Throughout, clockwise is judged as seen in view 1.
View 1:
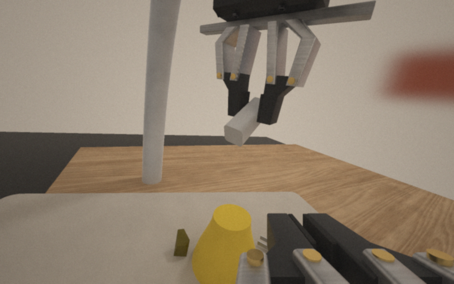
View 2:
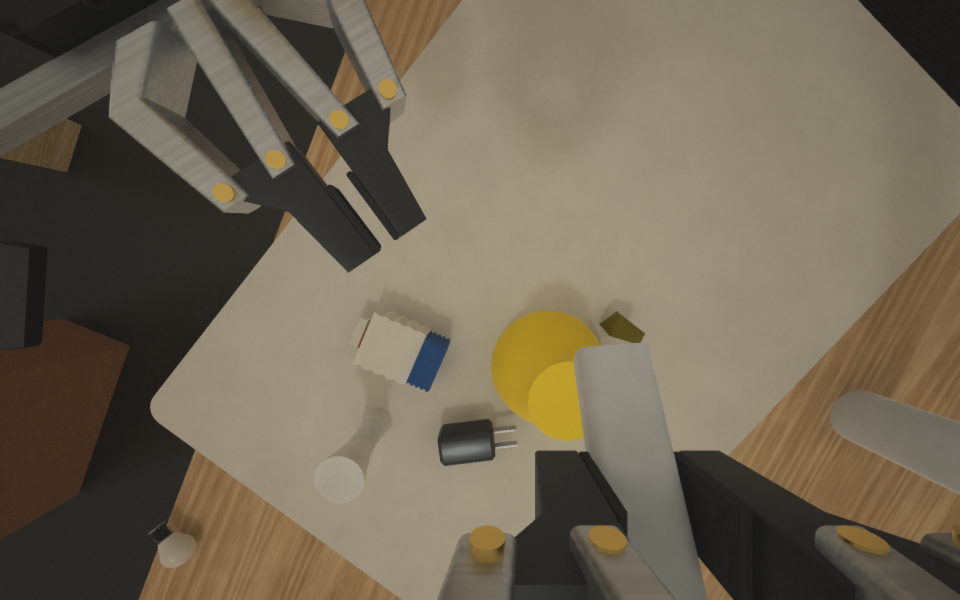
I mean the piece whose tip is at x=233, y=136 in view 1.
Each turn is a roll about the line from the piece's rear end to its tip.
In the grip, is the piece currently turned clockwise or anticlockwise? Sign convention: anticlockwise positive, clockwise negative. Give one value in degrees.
-9
